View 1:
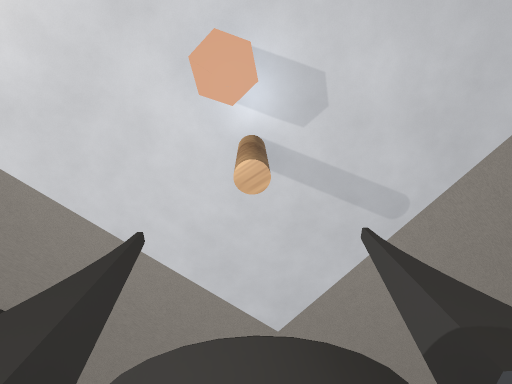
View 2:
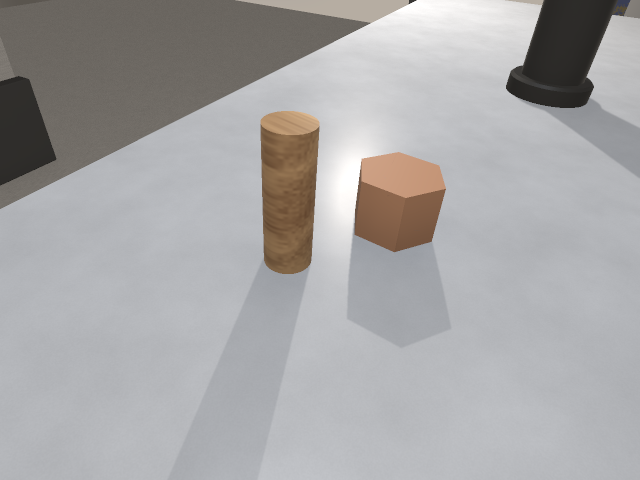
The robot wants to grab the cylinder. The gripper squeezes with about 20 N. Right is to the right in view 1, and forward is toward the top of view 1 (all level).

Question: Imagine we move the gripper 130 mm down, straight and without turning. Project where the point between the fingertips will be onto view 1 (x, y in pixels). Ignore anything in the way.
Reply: (251, 155)

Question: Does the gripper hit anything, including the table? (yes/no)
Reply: no

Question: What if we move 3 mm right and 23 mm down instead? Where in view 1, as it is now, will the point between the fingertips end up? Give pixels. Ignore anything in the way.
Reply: (258, 210)
